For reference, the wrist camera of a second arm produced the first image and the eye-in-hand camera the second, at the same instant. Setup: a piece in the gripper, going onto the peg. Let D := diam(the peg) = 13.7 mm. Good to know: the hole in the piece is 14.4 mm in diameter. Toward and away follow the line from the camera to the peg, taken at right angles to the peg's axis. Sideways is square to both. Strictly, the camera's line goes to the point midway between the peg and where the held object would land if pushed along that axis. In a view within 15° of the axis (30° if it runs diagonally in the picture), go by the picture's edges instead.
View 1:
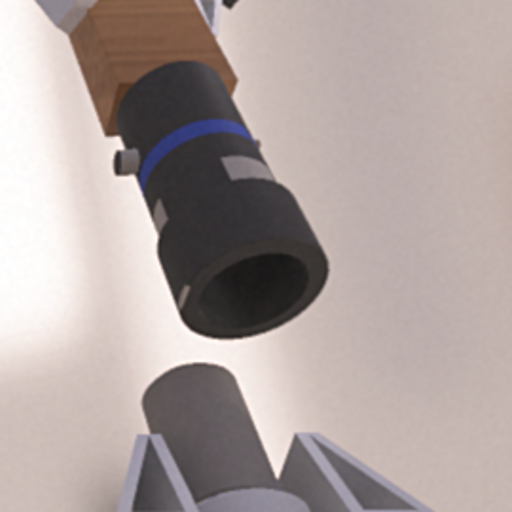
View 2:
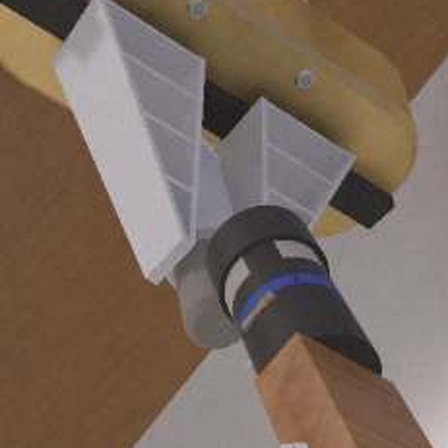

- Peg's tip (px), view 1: [186, 387]
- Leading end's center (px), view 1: [253, 292]
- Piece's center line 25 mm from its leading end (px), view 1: [200, 176]
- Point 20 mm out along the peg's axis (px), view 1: [154, 298]
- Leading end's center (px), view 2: [257, 253]
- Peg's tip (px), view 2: [219, 326]
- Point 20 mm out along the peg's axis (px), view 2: [233, 387]
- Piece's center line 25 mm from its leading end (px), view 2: [293, 322]
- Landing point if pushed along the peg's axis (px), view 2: [256, 250]
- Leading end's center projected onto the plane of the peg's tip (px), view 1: [255, 298]
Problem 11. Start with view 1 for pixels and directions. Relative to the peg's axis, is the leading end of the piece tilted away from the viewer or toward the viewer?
Away
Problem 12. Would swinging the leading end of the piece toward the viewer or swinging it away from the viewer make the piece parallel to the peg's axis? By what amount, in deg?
5° toward
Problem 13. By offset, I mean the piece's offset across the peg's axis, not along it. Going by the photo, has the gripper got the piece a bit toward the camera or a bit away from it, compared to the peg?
A bit toward the camera, 12.6 mm.
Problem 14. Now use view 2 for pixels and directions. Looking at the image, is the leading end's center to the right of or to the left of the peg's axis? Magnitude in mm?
10.5 mm right
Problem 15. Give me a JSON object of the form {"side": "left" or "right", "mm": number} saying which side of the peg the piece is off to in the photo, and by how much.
{"side": "right", "mm": 10.5}
